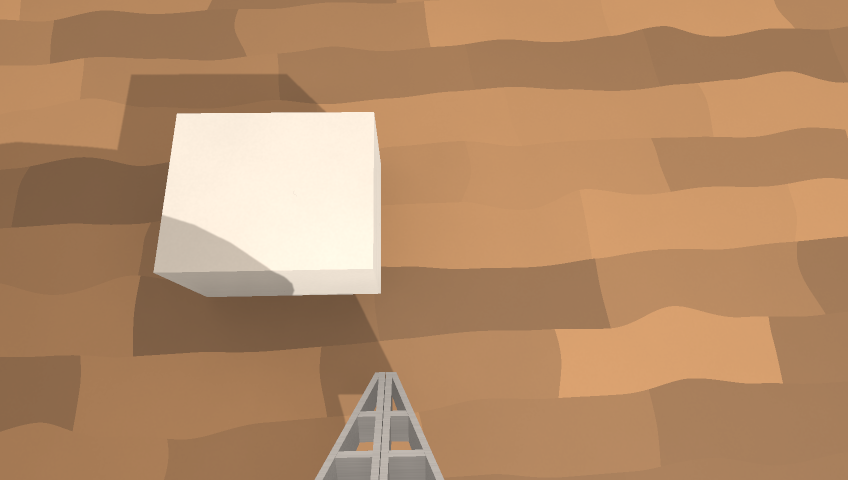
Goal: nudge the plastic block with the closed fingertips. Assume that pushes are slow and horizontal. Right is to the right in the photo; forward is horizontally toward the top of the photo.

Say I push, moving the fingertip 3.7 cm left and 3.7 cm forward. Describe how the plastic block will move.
It slides, and turns clockwise by about 15° (seen from above).
